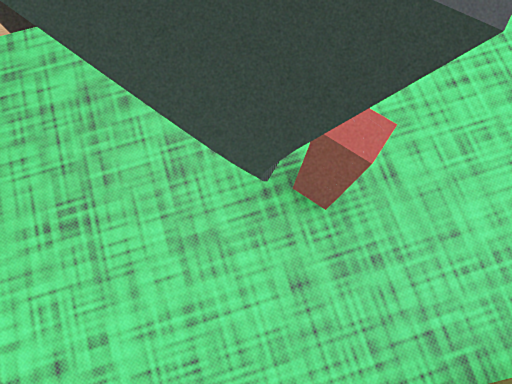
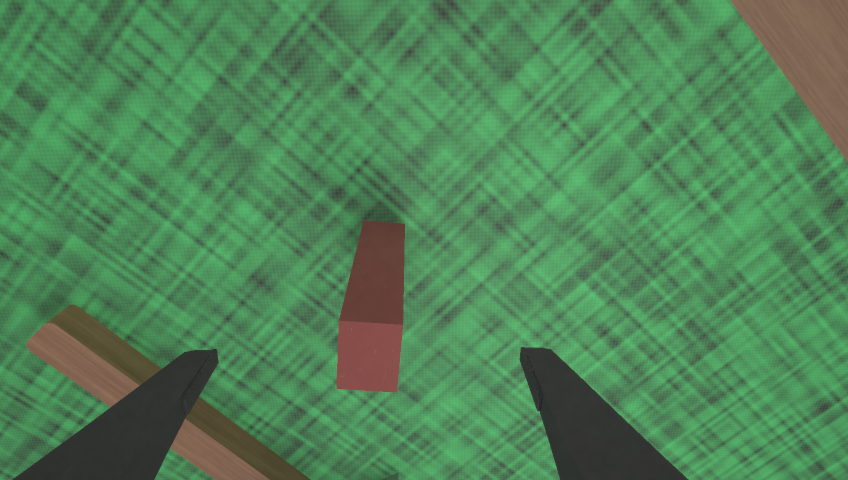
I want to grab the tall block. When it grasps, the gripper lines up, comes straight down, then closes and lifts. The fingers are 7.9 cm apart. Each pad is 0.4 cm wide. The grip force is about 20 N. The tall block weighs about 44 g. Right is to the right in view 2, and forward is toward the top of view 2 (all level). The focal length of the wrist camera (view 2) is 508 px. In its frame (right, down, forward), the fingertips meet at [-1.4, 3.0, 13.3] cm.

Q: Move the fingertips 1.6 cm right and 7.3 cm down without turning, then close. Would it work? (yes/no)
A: no

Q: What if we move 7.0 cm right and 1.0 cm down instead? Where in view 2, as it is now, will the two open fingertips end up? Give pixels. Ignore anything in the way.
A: [479, 330] and [754, 329]

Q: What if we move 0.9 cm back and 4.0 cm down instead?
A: [263, 308] and [494, 307]
